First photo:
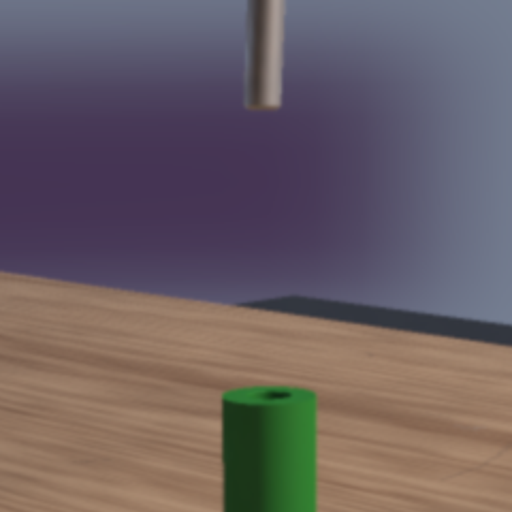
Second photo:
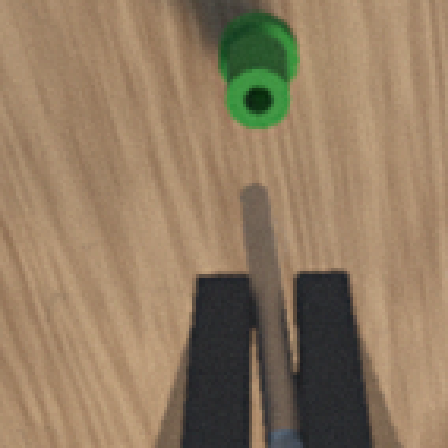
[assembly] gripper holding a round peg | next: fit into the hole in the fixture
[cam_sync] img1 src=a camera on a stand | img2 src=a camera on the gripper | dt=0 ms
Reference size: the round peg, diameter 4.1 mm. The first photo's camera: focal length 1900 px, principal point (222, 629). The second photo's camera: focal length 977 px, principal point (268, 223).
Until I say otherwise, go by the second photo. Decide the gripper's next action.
Tilt the round peg's back end 4 deg to the left, pivoting on its tip. Shift the round peg 0.7 mm to the right. Then push it straight in.
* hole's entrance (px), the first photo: (269, 395)
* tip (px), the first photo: (261, 109)
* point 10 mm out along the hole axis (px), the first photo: (268, 308)
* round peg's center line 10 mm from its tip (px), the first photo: (265, 14)
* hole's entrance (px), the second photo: (258, 100)
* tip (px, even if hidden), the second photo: (254, 194)
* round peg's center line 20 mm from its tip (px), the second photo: (264, 274)
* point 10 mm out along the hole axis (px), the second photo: (258, 126)
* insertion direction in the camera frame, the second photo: [-0.01, -0.53, 0.85]
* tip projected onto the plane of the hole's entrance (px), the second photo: (254, 99)
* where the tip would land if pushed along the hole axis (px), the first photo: (264, 395)
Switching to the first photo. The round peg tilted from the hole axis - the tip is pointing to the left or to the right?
left
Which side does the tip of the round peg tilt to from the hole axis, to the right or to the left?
left
